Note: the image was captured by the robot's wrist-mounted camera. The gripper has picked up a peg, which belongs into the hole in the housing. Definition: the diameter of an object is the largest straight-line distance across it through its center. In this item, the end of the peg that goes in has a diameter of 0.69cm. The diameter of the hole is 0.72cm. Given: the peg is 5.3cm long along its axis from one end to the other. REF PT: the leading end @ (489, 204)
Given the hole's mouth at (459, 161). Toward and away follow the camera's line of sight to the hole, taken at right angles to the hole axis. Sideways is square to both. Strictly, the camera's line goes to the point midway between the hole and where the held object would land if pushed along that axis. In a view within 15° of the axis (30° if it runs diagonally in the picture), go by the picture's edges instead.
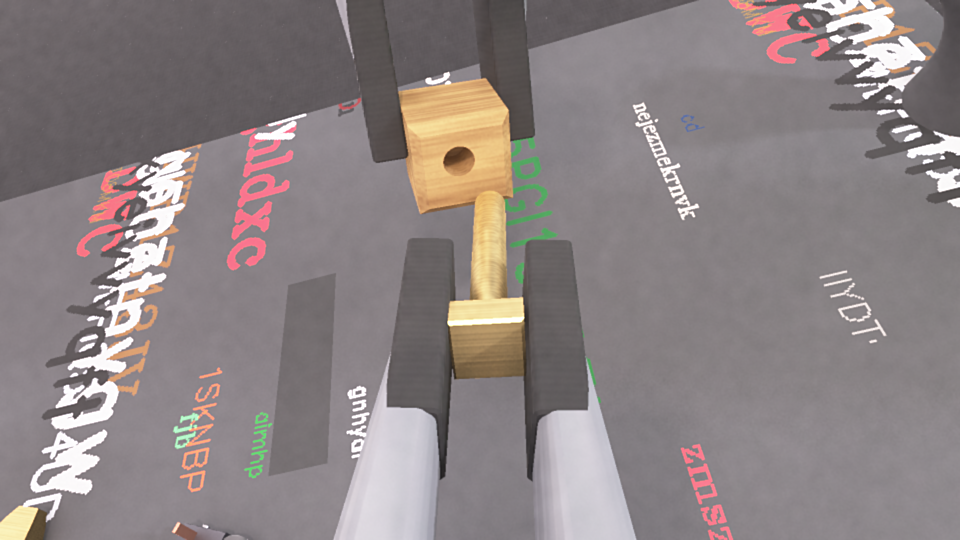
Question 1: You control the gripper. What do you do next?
Swing the peg's tail end 12° to the right and 7° further from the camera, pivoting on its leading end. Move the peg 2.1 mm to the left and 12.1 mm nearer to the camera. Then guide it straight in.

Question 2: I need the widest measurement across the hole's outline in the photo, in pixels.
32 px

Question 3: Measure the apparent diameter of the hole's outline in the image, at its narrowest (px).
29 px

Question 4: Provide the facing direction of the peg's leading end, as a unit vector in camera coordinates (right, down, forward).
[0.02, -0.54, 0.84]

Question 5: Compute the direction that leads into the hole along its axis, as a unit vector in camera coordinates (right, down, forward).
[-0.22, -0.55, 0.80]

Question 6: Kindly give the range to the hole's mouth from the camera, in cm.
15.0 cm

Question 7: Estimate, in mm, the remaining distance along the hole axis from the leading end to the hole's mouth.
2.3 mm

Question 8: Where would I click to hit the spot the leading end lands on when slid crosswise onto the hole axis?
(461, 165)

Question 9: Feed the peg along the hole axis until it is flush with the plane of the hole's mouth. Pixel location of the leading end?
(487, 199)

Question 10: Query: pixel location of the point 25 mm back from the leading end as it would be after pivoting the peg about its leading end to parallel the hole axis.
(518, 262)
